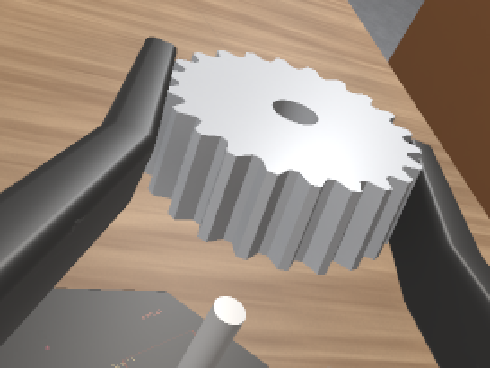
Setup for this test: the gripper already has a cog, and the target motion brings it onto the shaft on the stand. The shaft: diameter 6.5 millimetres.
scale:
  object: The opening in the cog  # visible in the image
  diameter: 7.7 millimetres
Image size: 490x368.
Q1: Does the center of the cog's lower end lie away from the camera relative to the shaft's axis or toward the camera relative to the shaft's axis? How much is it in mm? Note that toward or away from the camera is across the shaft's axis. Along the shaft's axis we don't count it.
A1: toward, 2.1 mm

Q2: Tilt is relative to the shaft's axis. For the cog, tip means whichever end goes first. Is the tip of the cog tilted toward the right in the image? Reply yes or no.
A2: yes

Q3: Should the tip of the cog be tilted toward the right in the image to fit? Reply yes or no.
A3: no

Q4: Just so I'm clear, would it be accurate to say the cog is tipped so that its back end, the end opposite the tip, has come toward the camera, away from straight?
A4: No

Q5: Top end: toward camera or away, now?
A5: away
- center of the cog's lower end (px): (267, 186)
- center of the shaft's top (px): (229, 310)
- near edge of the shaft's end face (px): (223, 321)
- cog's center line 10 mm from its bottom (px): (287, 134)
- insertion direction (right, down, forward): [-0.42, 0.80, 0.43]
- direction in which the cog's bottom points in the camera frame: [-0.31, 0.88, 0.35]
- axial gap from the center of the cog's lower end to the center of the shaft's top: 29.0 mm
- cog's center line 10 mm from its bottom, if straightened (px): (293, 140)
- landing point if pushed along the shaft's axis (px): (202, 303)
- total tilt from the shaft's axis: 9 degrees
